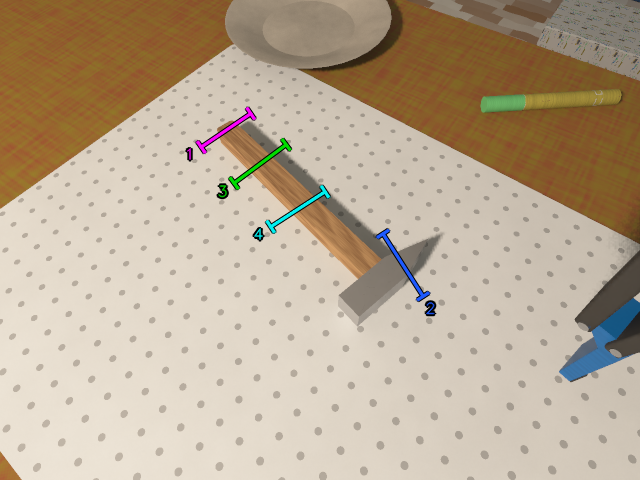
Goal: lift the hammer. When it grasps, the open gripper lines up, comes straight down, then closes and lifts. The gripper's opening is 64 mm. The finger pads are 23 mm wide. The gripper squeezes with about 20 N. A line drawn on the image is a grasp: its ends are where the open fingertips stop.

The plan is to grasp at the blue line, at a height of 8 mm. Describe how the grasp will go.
It's held firmly, and lifts cleanly.
